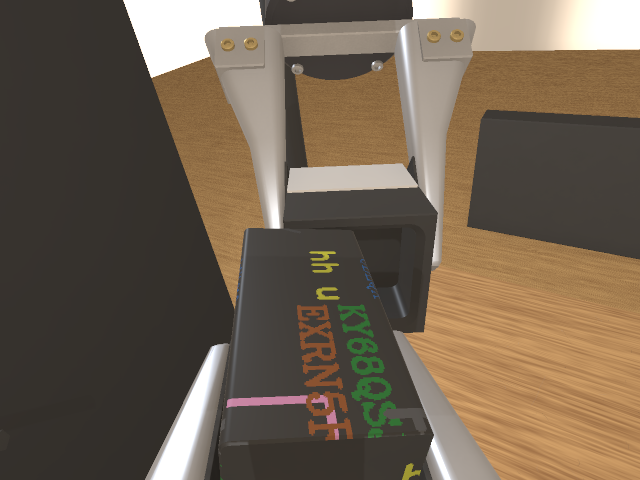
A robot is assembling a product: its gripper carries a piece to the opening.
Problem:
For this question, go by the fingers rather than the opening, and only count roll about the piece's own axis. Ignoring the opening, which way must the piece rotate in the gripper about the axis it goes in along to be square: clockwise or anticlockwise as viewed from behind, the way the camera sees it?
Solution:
anticlockwise
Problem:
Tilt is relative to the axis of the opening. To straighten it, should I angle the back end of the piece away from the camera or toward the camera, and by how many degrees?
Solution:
Toward the camera, 2 degrees
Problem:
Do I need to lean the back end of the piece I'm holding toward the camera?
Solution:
Yes.
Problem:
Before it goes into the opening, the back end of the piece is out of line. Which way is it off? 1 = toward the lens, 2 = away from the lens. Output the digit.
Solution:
2
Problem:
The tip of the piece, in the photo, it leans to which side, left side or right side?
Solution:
left
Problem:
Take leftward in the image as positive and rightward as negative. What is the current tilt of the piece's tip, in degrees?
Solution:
5°
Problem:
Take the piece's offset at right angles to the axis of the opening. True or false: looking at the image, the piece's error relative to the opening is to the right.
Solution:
False
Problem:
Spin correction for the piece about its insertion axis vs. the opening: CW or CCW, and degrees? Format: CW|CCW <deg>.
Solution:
CCW 7
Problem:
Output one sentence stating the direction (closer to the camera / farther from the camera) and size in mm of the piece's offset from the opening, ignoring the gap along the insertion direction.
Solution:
The piece is 6 mm closer to the camera.
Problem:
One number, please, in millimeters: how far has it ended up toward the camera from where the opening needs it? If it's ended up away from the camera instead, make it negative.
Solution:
+6 mm
